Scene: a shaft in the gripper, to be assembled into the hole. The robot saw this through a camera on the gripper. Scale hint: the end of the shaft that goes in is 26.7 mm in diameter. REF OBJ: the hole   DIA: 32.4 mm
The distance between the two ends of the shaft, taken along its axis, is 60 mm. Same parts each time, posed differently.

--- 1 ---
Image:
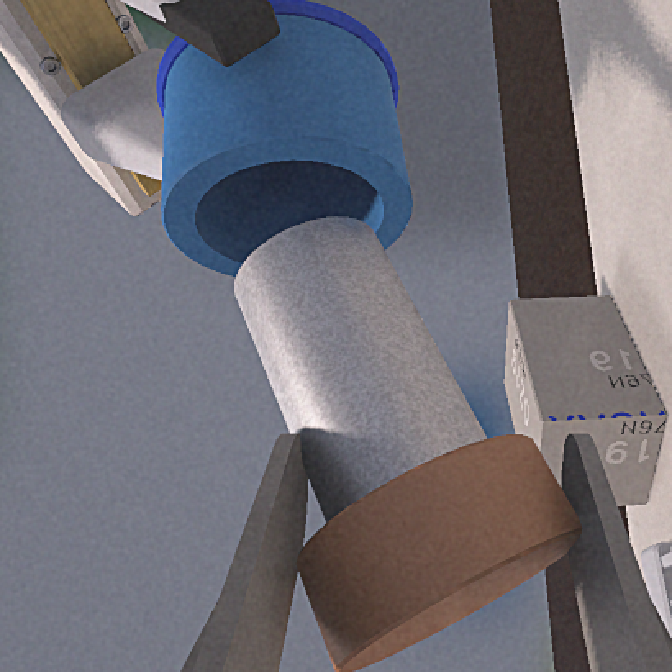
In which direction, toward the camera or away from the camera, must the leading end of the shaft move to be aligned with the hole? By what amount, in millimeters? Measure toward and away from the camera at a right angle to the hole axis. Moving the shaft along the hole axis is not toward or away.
toward, 5.4 mm
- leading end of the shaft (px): (308, 268)
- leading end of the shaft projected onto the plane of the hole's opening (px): (305, 236)
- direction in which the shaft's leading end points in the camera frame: [-0.45, -0.76, 0.48]

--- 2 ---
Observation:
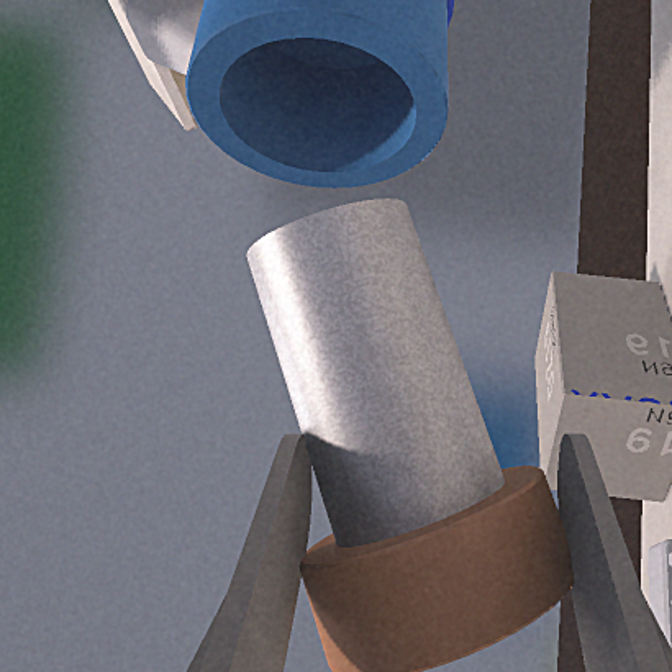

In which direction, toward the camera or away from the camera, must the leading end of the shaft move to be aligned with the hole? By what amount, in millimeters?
toward, 6.0 mm
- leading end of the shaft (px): (328, 232)
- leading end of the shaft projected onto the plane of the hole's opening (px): (337, 138)
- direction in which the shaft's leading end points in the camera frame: [-0.33, -0.93, 0.17]
